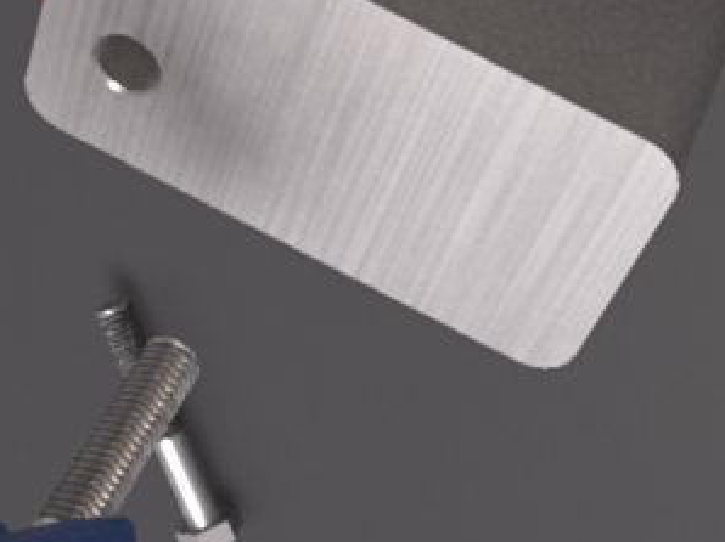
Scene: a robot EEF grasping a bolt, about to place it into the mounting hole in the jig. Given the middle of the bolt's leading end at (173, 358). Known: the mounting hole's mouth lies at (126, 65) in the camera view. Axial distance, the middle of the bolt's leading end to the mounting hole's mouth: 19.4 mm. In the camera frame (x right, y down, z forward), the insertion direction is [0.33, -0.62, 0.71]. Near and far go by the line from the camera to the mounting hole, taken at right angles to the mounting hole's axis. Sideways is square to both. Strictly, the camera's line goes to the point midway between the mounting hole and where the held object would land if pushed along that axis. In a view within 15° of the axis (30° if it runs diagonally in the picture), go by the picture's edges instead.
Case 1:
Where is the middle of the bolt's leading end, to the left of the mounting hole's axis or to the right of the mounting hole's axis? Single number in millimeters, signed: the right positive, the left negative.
17.0

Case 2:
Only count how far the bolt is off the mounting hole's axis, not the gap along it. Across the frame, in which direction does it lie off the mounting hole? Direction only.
right

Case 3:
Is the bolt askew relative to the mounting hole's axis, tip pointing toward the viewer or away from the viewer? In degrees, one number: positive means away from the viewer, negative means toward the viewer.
0

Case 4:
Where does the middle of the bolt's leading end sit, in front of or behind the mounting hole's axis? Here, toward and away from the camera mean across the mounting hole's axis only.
behind
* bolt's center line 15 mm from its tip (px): (89, 494)
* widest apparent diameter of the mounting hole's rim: 70 px
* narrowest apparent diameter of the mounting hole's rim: 48 px
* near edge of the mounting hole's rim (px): (139, 44)
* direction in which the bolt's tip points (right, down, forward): [0.33, -0.62, 0.71]
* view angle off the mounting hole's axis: 47°
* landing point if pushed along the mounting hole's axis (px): (266, 207)
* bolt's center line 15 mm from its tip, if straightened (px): (89, 494)
